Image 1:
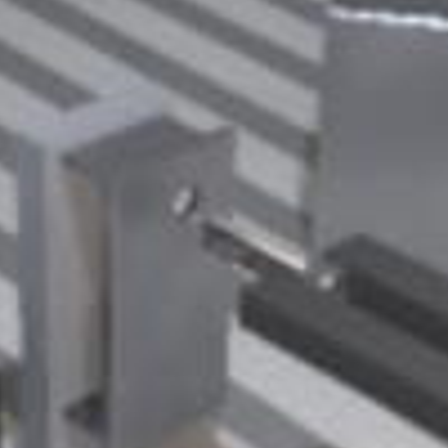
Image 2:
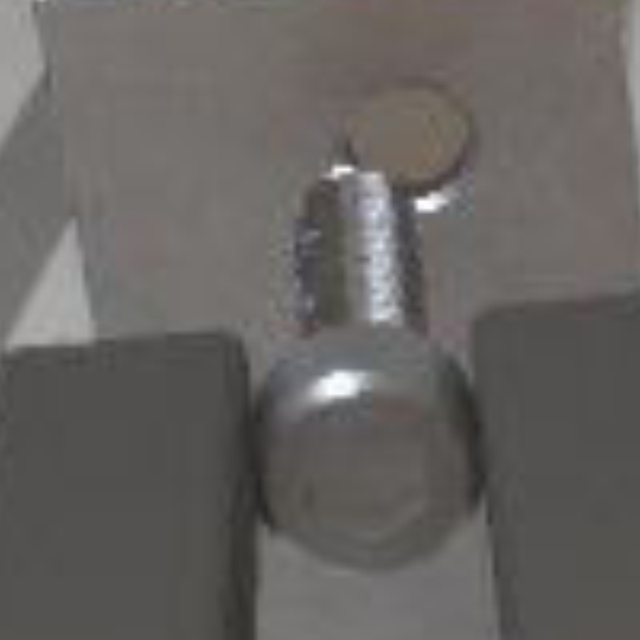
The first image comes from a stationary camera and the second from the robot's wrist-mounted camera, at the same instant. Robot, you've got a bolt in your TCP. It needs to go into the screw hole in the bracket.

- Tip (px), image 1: x=209, y=230
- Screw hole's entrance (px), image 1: x=189, y=205
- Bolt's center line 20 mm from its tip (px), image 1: x=276, y=265
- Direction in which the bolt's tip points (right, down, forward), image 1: [-0.77, -0.39, 0.51]
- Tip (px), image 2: x=357, y=219
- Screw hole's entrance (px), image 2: x=407, y=146
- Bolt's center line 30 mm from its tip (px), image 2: x=365, y=425
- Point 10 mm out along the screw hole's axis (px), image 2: x=408, y=197
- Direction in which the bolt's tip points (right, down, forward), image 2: [-0.12, -0.41, 0.90]
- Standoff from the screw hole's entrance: 9.9 mm
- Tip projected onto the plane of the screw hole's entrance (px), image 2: x=358, y=167
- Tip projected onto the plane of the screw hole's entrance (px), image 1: x=178, y=214

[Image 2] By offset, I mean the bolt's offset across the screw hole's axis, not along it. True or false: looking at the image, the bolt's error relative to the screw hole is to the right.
False

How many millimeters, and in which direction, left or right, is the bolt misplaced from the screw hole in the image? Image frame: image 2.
3.3 mm, left

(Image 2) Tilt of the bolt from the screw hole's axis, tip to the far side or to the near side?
Near side

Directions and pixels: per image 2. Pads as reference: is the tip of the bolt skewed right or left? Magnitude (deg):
0°
